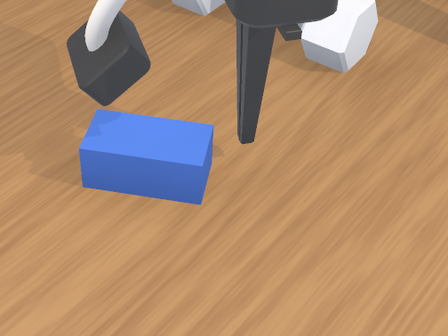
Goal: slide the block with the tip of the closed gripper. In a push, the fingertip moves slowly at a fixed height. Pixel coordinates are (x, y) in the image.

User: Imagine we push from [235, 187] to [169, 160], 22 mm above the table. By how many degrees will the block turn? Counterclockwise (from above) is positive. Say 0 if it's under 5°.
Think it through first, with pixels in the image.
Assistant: In the image, it goes mostly left.
The center of mass is at [148, 156]. Projected to the push's height, it's at [148, 151].
The push's line passes through the center of mass.
Pushing left, through the center of mass, slides it with almost no turn.
Answer: 0
